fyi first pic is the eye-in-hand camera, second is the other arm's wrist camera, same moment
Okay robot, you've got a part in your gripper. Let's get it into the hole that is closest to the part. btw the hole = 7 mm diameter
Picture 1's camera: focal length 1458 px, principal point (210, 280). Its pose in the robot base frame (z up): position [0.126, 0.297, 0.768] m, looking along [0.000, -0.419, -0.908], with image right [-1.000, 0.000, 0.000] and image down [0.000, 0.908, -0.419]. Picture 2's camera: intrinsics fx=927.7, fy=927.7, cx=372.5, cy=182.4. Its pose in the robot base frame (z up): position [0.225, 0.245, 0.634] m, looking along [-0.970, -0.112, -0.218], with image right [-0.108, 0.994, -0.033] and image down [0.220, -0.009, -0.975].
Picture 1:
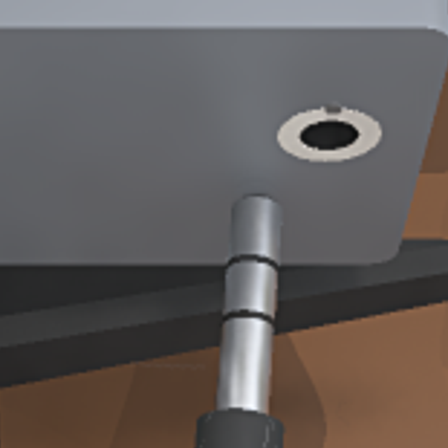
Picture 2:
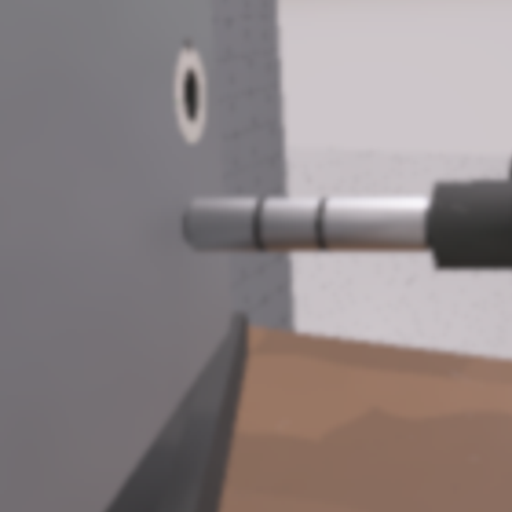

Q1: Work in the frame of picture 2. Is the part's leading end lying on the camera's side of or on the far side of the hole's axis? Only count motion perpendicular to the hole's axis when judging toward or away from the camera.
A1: Camera's side

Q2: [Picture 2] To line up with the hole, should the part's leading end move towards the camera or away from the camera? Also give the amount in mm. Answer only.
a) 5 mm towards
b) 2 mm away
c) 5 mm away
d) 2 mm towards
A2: c

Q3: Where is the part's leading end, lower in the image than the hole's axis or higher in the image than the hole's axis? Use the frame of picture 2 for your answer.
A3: Lower

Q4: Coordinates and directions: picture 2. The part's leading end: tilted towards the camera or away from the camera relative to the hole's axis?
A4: Away

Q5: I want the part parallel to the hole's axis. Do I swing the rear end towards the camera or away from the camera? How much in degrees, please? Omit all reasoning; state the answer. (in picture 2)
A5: Away, 5 degrees
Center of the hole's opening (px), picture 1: (329, 135)
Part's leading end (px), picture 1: (257, 202)
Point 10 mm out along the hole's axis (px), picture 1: (332, 210)
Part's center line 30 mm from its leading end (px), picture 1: (240, 425)
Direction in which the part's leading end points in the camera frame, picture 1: [0.08, -0.90, 0.43]
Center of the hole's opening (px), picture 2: (191, 95)
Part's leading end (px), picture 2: (189, 225)
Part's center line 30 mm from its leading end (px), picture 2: (436, 225)
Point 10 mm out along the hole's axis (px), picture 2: (269, 93)
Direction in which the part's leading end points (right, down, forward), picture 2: [-0.98, 0.01, 0.19]
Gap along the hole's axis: 1 mm
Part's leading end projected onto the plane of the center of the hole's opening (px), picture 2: (180, 225)
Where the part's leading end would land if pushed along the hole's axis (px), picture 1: (257, 194)

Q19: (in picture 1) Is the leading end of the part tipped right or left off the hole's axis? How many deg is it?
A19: Right, 5 degrees

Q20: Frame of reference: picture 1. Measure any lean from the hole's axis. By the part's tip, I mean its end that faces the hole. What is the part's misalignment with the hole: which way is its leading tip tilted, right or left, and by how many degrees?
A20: Right, 5 degrees
